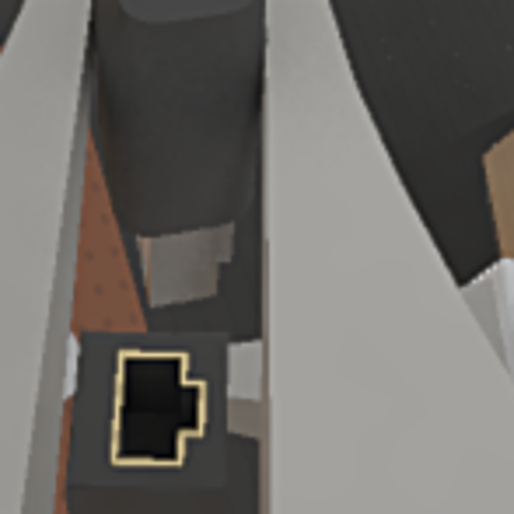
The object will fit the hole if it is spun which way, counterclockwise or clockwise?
clockwise
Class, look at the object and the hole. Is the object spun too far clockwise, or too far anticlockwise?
anticlockwise
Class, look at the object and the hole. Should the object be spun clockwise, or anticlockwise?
clockwise
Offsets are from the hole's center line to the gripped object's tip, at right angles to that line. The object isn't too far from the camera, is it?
Yes, it is.
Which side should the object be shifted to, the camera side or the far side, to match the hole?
The camera side, 3 mm.
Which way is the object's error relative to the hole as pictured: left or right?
Right
